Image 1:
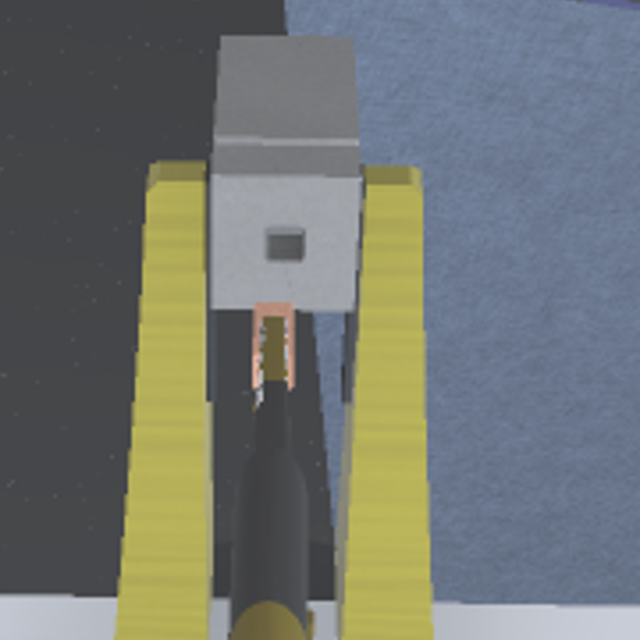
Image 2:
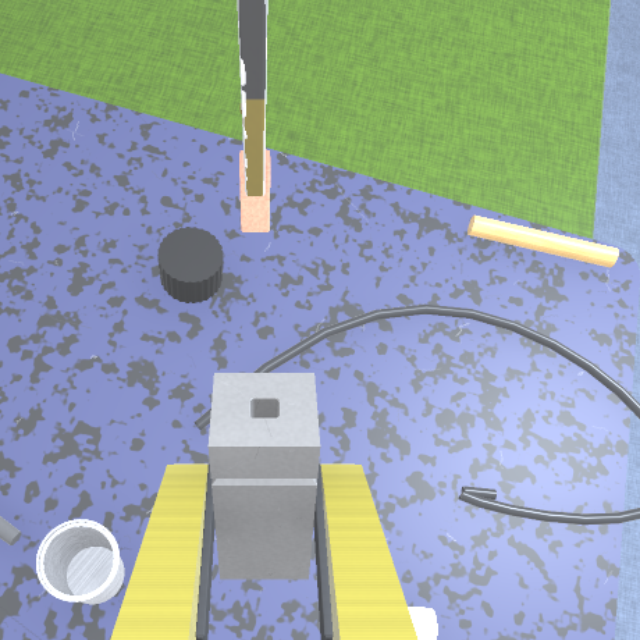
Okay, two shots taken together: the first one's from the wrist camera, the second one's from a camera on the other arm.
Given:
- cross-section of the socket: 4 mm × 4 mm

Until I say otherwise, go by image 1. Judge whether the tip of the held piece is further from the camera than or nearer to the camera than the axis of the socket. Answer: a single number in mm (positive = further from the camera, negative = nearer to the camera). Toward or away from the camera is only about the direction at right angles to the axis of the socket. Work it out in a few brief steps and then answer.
Image 1: tip at [273, 318], socket at [284, 245]
Image 2: tip at [255, 225], socket at [264, 407]
Let g be the gap along the axis, d the offset away from image 1's camera, and s the offset to the right in image 1
s ≈ -1.0 mm
In image 1 it looks 6.4 mm out along the axis: 0.49 g + 0.87 d = 6.4
In image 2 it looks 22.5 mm out along the axis: 0.72 g - 0.7 d + 0.01 s = 22.5
Solving: g = 24.8 mm, d = -6.6 mm
=> -6.6
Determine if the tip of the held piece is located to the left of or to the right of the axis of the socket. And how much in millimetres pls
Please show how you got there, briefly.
Tip at [273, 318], socket at [284, 245]
Gap along the axis ≈ 25.0 mm
Pushed straight in, it lands at [275, 185]
Its miss has a component of 9.6 px to the left
Scale that way ≈ 9.77 px/mm
Offset = 9.6 / 9.77 = 1.0 mm
=> left, 1.0 mm
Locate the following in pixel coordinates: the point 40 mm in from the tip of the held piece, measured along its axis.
[268, 607]
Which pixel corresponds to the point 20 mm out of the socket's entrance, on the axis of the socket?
[283, 351]
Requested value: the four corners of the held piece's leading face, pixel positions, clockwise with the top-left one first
[254, 300], [293, 301], [292, 335], [254, 335]
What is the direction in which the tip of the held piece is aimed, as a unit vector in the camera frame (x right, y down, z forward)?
[0.02, -0.71, 0.70]
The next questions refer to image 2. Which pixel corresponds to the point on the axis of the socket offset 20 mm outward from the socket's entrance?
[264, 290]
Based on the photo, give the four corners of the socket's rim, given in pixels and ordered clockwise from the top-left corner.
[250, 398], [278, 398], [278, 417], [250, 417]
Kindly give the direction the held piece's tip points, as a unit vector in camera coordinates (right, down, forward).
[0.00, 0.71, 0.71]
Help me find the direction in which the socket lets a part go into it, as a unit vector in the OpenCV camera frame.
[0.00, 0.71, 0.71]
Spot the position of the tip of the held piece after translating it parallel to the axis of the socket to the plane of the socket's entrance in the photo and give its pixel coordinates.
[257, 377]
